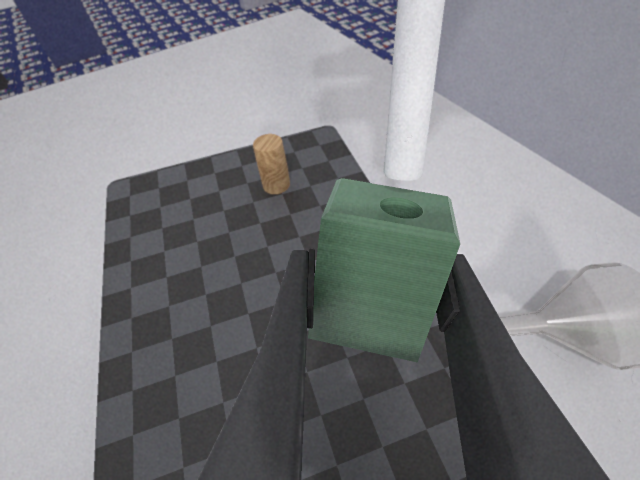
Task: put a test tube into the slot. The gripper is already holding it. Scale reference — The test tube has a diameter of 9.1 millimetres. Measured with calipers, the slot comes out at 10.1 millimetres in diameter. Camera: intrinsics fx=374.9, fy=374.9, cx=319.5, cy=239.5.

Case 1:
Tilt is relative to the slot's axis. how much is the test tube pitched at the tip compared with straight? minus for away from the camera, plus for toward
+9°

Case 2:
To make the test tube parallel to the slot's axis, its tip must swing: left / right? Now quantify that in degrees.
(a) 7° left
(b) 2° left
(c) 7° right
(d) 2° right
a

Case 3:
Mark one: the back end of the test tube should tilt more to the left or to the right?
right

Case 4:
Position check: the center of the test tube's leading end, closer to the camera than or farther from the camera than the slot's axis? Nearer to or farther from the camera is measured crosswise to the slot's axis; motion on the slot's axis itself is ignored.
farther

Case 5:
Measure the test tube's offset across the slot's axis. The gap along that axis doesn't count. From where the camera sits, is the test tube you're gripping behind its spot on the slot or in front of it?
Behind
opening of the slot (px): (401, 207)
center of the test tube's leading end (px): (402, 176)
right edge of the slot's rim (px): (422, 212)
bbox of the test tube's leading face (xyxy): [385, 172, 420, 180]
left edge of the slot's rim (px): (379, 203)
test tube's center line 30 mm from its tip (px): (417, 30)
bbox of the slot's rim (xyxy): [379, 197, 422, 218]
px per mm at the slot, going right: 4.4
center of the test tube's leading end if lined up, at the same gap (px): (406, 184)
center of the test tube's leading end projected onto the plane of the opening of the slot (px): (397, 198)
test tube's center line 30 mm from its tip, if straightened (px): (436, 31)
